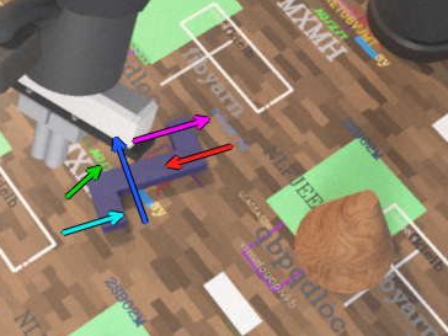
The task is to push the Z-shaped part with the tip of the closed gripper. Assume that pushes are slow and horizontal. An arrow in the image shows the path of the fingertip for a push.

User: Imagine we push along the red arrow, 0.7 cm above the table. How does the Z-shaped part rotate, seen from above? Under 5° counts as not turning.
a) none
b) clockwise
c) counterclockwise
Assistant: a
